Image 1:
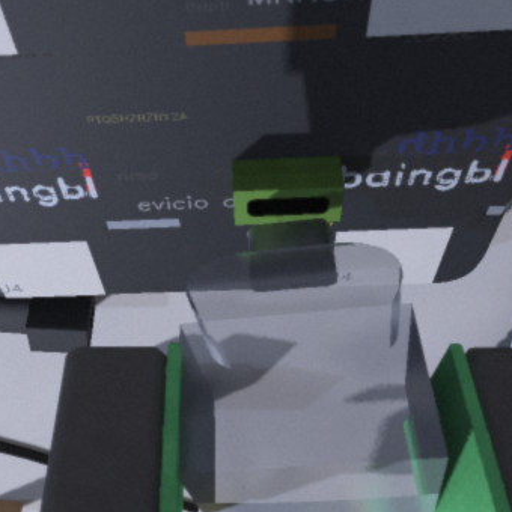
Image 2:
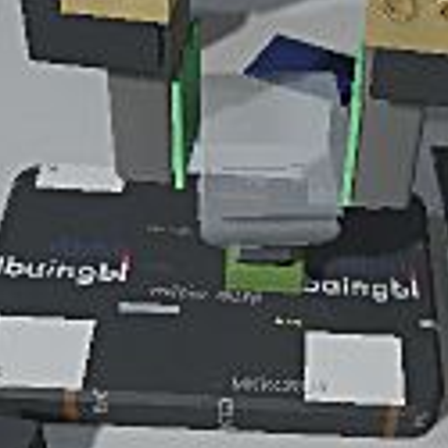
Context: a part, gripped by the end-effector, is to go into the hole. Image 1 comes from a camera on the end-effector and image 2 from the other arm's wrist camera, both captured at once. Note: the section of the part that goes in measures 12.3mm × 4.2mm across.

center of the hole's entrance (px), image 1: x=288, y=206
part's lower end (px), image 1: x=288, y=229
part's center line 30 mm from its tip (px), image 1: x=308, y=430
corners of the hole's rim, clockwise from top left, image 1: x=246, y=199, x=330, y=196, x=328, y=213, x=247, y=217
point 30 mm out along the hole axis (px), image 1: x=308, y=402
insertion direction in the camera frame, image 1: [0.00, -0.76, 0.65]
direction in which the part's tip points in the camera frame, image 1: [0.00, -0.74, 0.67]
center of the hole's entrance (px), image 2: x=265, y=258
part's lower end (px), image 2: x=265, y=254
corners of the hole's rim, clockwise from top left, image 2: x=237, y=249, x=294, y=253, x=293, y=266, x=236, y=263
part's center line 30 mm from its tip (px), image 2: x=269, y=140
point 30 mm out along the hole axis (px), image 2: x=270, y=147
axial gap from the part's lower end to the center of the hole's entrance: 3 mm
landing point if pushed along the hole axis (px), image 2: x=264, y=264
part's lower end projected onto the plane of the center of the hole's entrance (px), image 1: x=287, y=214
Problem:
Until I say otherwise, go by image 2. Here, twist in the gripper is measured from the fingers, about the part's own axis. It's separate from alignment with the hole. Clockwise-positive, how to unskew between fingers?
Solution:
+11°
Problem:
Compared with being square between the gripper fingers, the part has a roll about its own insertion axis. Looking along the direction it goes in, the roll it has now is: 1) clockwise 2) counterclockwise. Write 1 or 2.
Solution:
2
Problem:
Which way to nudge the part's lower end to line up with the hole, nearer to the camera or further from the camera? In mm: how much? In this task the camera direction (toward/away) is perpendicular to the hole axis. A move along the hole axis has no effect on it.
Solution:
further, 2 mm
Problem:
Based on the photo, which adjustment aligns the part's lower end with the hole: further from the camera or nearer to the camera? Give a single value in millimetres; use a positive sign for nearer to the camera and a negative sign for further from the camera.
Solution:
-2
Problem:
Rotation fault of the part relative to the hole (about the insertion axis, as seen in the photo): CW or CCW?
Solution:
CCW
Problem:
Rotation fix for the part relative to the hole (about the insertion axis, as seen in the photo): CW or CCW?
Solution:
CW
